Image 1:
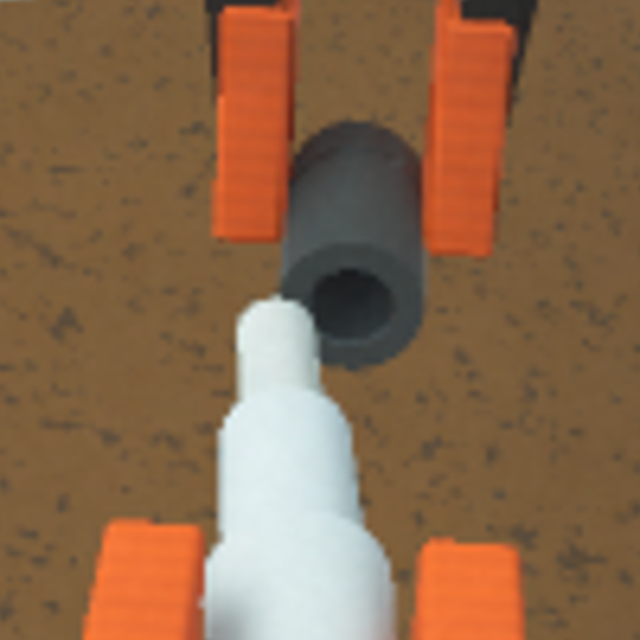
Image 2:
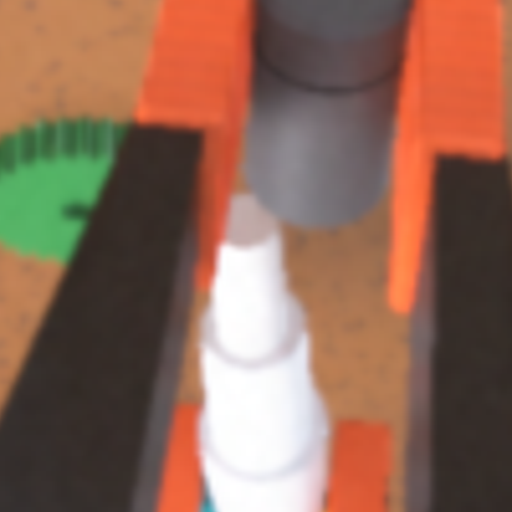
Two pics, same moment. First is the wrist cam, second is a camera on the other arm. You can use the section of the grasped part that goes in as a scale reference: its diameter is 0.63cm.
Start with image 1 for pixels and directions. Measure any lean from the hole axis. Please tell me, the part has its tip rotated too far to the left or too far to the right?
Too far to the left.

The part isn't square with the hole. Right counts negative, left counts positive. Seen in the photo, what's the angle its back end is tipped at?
-6°
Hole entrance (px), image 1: [350, 307]
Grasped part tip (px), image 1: [276, 330]
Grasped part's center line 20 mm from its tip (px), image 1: [287, 473]
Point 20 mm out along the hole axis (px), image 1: [344, 441]
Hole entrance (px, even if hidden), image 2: [316, 168]
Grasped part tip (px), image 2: [243, 222]
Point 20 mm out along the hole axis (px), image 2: [303, 301]
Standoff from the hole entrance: 6.8 mm
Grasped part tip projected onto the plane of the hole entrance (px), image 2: [246, 174]
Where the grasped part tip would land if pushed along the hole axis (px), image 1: [280, 288]
